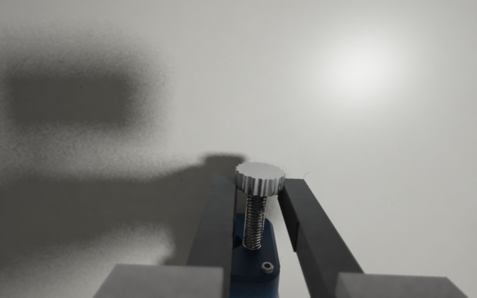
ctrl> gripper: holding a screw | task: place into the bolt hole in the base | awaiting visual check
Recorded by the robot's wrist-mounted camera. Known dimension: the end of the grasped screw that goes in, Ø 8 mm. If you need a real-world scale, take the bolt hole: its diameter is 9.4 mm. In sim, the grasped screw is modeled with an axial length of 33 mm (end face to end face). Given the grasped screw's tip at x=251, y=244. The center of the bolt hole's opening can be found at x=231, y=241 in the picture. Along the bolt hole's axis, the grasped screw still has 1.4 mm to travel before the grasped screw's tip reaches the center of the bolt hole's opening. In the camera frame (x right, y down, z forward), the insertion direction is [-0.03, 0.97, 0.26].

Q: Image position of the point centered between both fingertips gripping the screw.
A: x=257, y=187
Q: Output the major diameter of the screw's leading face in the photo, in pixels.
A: 18 px
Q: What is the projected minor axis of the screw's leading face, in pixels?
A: 11 px
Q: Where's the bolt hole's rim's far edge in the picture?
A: x=232, y=234
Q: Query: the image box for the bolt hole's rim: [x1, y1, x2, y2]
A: [220, 234, 242, 248]
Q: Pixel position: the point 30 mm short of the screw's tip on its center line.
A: x=259, y=177
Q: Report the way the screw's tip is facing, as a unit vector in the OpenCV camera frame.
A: [-0.09, 0.96, 0.26]
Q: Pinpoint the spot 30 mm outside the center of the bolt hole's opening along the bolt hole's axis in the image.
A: x=233, y=176
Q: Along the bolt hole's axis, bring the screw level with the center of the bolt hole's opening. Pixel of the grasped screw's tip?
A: x=251, y=247
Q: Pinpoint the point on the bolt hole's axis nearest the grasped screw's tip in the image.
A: x=231, y=238
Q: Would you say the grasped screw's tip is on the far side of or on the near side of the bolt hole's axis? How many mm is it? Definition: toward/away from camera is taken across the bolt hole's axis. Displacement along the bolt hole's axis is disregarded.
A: Near side, 3.4 mm
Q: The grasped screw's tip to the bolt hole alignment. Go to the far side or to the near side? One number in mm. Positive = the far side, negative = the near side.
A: +3.4
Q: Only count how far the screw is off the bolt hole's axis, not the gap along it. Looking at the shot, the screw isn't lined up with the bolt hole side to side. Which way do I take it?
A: Left
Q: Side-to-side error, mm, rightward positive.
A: 8.7 mm
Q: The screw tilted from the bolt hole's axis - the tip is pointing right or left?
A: Left
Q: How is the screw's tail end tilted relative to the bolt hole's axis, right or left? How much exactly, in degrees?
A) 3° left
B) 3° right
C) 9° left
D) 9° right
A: B
